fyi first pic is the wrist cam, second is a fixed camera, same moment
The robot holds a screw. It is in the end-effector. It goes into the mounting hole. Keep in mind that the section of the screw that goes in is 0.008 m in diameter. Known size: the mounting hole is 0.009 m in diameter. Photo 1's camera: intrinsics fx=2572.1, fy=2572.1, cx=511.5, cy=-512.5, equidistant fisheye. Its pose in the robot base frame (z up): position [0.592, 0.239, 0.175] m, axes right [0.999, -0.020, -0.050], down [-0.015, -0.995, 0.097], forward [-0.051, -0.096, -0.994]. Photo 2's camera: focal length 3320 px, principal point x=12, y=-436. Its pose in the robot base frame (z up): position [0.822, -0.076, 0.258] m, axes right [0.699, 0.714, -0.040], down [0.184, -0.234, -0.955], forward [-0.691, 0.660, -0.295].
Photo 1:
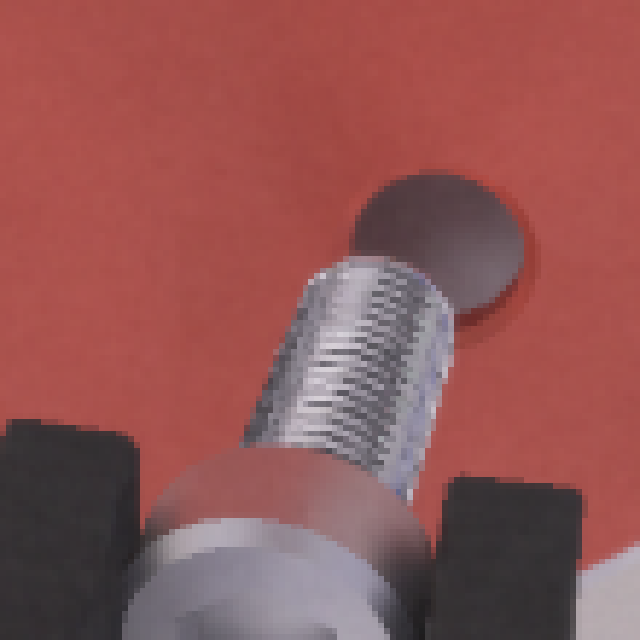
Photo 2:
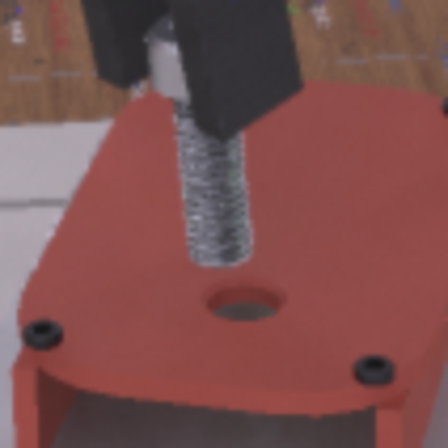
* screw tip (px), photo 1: x=377, y=324
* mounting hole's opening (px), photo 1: x=435, y=258
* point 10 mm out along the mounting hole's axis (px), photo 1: x=419, y=338
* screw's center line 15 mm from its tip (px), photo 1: x=324, y=473
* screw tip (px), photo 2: x=221, y=254
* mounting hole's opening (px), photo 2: x=244, y=298
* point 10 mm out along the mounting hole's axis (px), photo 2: x=242, y=224
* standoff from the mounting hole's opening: 6 mm
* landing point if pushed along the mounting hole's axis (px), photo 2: x=222, y=295
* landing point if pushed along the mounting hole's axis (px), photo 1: x=388, y=280

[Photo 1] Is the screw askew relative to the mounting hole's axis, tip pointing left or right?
right

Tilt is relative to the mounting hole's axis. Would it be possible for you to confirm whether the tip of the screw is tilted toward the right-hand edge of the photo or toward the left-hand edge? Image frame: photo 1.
It is tilted toward the right-hand edge.

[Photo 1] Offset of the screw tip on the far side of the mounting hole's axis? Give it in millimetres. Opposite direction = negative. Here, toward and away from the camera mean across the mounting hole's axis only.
2

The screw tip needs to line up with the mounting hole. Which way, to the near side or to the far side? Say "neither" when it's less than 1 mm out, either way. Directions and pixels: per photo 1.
near side

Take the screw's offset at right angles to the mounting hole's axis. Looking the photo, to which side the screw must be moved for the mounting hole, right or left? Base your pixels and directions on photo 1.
Right

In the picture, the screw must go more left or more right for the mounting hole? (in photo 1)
More right

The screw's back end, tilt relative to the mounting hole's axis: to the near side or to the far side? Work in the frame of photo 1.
far side

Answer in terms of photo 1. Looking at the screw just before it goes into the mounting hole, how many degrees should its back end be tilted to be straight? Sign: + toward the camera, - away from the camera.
+3.0°

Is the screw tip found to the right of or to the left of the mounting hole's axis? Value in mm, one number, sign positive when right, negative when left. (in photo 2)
-3

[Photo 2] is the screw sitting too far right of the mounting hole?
no
